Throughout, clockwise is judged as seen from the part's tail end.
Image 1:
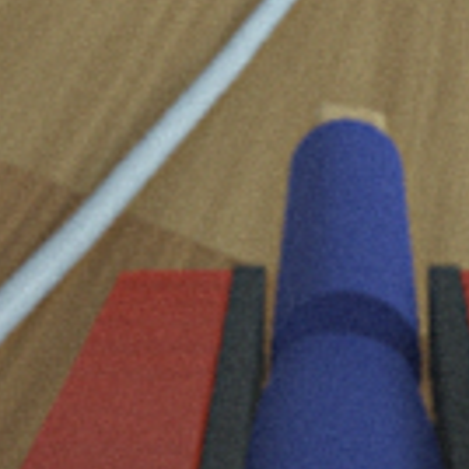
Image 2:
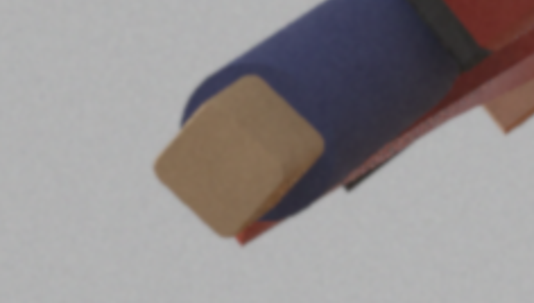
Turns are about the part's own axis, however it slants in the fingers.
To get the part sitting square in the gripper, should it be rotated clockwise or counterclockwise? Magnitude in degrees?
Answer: counterclockwise, 9°
